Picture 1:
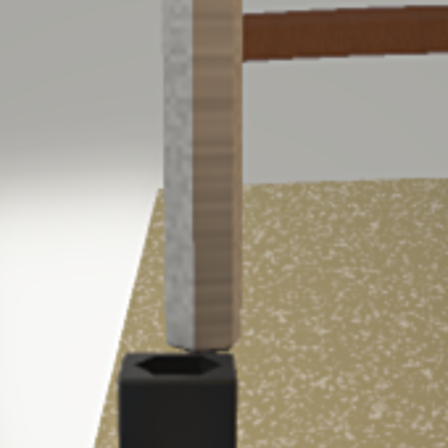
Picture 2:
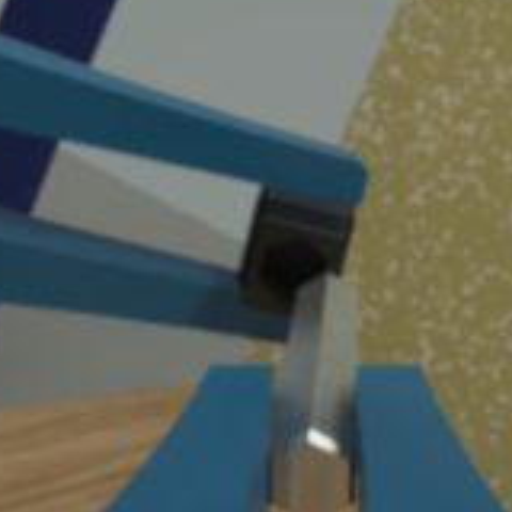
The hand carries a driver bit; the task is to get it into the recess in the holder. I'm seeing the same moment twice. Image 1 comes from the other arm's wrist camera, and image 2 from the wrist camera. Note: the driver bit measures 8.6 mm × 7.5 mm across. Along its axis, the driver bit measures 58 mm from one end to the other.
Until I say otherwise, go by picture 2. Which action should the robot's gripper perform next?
Roll the driver bit 14.7 degrees clockwise, as seen from its rear end. Move the driver bit 4.6 mm to the left and 4.0 mm toward the top of the picture. Then guide it straight in.
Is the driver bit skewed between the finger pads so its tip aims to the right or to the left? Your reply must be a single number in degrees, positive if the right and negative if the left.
1.2
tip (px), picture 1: (204, 344)
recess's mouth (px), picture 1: (178, 364)
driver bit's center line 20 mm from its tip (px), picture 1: (203, 163)
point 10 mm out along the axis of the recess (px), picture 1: (177, 271)
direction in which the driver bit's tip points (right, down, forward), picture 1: [0.00, 0.95, 0.31]
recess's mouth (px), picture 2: (292, 271)
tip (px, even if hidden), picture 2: (328, 304)
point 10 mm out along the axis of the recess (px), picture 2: (289, 291)
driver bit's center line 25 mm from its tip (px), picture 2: (322, 362)
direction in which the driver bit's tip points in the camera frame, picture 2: [0.04, -0.21, 0.98]
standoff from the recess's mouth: 0.8 mm
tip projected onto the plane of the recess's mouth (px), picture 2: (328, 302)
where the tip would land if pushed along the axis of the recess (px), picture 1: (203, 351)
